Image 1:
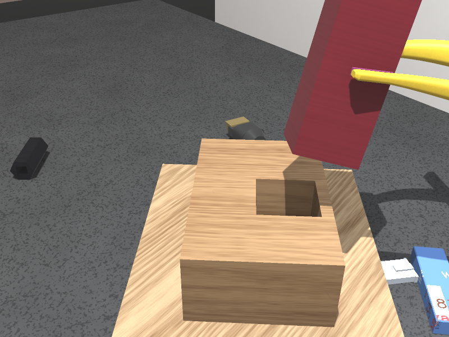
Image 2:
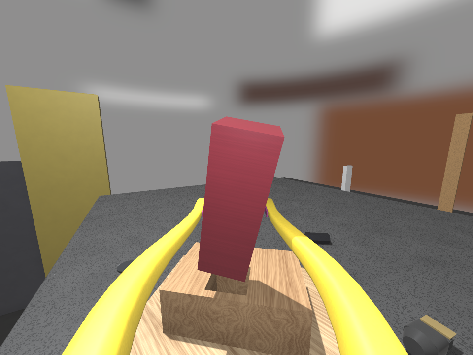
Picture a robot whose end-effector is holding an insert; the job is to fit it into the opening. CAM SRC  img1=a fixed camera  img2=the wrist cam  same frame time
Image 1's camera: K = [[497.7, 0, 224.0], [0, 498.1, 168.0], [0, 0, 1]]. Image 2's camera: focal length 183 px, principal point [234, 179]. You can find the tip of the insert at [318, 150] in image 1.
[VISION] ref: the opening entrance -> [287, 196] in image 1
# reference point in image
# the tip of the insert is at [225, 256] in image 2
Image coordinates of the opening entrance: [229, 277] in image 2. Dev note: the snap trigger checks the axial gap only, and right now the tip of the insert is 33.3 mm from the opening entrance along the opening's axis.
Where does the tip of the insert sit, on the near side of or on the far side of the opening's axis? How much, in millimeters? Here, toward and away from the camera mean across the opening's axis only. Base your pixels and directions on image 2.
15.9 mm to the near side
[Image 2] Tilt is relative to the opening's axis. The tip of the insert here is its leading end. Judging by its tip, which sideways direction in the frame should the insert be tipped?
Right
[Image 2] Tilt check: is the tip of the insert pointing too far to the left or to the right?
left
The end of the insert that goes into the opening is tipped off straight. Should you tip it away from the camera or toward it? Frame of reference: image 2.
toward
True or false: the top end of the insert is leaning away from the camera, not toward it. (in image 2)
False
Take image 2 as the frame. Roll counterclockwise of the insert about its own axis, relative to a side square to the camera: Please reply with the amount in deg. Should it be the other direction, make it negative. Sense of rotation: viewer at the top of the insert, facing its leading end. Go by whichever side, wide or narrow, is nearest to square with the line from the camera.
-3
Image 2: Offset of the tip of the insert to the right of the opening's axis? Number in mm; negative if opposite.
-3.1
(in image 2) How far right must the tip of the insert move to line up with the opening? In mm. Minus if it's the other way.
3.1
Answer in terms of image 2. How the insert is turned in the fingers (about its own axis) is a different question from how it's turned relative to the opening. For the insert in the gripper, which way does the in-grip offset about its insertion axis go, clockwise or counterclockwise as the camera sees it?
clockwise
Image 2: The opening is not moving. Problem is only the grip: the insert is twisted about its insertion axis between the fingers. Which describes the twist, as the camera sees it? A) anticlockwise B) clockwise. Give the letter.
B
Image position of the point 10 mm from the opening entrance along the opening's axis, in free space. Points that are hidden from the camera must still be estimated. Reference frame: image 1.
[288, 183]
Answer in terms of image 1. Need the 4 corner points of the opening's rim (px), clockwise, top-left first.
[255, 178], [315, 180], [321, 217], [256, 214]
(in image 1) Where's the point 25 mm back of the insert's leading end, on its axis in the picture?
[332, 110]
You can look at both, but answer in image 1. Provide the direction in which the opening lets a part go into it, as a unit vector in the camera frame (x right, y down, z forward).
[-0.01, 0.85, 0.53]
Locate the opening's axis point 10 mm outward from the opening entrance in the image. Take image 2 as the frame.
[229, 268]
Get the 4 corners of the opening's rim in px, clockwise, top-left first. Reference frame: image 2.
[216, 263], [250, 267], [246, 295], [204, 289]
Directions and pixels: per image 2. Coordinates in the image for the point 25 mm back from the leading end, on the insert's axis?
[229, 235]
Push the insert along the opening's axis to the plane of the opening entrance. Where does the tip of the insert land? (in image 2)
[226, 290]
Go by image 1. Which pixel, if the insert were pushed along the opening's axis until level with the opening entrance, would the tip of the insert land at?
[313, 197]
